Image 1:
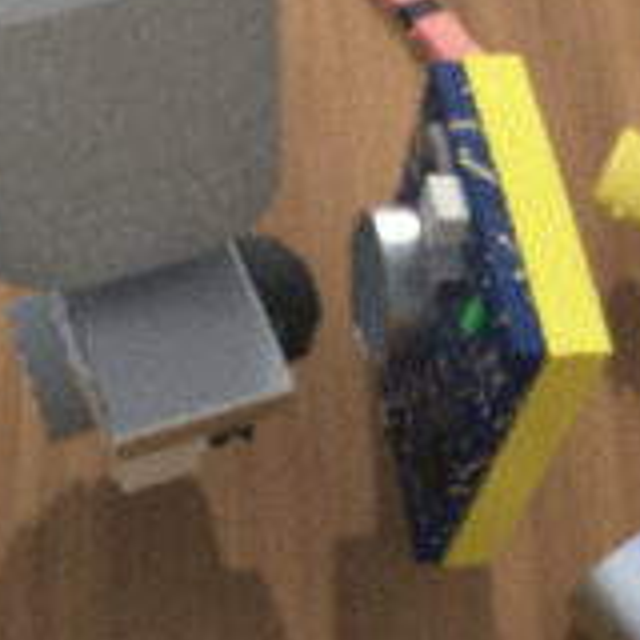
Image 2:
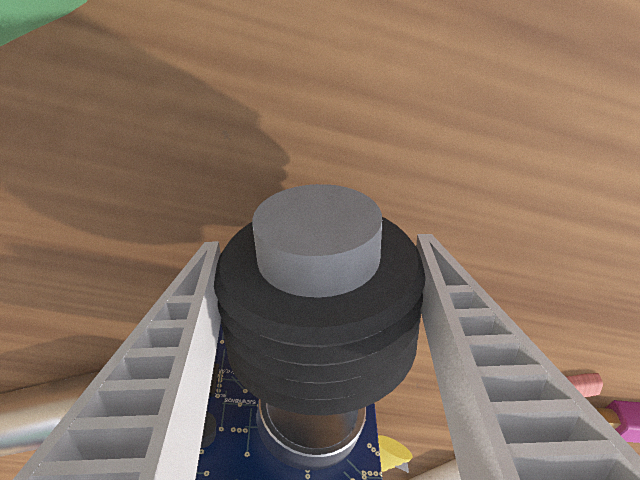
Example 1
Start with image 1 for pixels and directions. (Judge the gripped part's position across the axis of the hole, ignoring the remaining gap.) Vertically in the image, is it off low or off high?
High

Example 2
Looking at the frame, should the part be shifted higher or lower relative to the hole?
Lower

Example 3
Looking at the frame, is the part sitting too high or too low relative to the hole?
Too high

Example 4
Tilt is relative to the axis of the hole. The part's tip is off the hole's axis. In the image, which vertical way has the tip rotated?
Up

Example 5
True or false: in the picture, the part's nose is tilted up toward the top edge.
True

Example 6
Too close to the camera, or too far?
Too far.

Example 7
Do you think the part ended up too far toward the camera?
No
